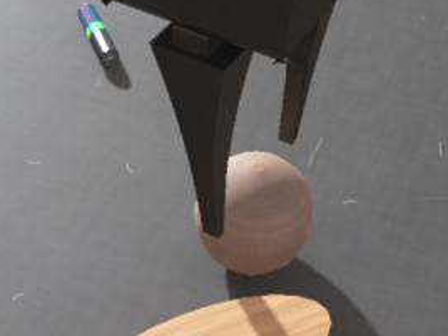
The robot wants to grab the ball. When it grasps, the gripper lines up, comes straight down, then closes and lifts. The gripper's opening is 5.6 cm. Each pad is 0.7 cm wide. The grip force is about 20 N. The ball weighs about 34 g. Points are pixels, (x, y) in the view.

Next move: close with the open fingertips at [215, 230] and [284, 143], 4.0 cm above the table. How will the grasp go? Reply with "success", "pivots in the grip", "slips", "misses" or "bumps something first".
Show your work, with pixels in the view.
Way in: clear.
The fingers overlap it by 0.8 cm from their tips.
They meet a corner or a slope.
That's too steep for friction to hold.
Answer: slips
